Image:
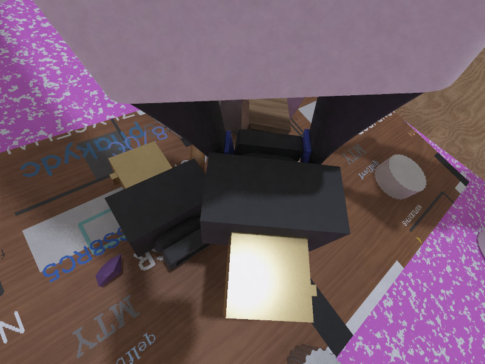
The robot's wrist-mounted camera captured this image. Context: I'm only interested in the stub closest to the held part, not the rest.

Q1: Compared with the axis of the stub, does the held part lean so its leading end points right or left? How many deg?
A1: 3.1° right

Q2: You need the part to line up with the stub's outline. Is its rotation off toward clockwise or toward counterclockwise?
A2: It's off toward counterclockwise.

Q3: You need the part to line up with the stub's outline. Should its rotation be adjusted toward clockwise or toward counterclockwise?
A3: It should be adjusted toward clockwise.

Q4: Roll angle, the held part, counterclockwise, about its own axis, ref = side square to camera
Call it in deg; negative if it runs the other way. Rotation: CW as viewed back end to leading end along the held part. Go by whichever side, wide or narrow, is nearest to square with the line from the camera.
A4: -12.5

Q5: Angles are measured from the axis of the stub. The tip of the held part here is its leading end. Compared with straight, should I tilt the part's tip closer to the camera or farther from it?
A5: Farther from the camera.

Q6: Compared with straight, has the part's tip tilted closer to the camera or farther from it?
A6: Closer to the camera.

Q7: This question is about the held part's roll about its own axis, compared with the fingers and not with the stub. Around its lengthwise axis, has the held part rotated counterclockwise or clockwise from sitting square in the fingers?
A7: clockwise

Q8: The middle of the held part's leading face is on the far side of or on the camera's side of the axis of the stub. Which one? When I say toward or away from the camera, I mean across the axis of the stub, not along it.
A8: camera's side
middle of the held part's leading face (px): (265, 146)
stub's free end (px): (265, 139)
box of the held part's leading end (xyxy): [233, 128, 303, 161]
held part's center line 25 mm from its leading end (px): (265, 188)
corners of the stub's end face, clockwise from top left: (252, 128), (286, 135), (277, 148), (245, 143)
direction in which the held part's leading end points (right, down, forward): [0.05, -0.90, 0.44]
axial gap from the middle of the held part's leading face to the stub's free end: 8 mm
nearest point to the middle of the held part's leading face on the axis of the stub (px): (266, 150)
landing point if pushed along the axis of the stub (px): (265, 135)
